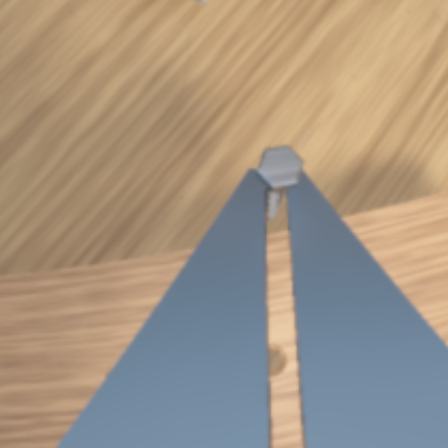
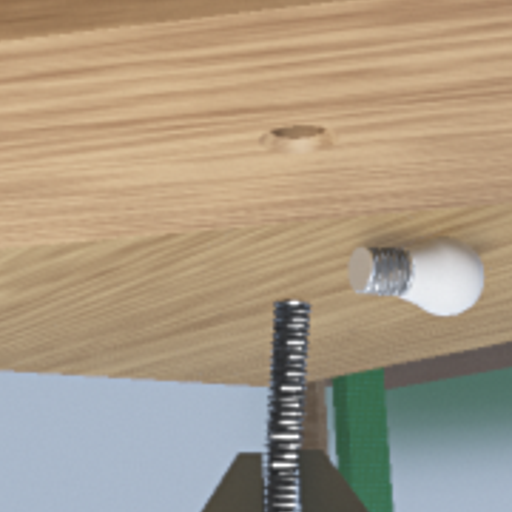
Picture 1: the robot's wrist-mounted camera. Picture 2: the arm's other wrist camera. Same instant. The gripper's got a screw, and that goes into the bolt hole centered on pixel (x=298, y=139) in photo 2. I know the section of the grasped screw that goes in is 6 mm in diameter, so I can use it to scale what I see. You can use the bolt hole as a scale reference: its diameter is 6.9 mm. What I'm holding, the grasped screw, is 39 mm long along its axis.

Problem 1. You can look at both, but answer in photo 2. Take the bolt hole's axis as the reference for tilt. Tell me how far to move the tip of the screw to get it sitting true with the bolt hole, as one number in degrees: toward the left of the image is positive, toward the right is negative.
6.3°

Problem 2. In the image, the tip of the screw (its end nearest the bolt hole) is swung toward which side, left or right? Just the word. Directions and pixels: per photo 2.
right

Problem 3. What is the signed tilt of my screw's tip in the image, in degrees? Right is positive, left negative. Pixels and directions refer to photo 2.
6.3°

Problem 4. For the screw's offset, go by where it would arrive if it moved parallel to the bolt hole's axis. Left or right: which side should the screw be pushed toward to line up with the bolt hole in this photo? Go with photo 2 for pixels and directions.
right

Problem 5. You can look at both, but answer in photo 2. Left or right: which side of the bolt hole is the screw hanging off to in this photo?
left

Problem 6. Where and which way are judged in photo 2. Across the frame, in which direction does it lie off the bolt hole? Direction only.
left

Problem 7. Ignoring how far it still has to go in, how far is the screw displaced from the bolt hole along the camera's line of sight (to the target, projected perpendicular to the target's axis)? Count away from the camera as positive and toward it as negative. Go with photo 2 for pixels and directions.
+41 mm
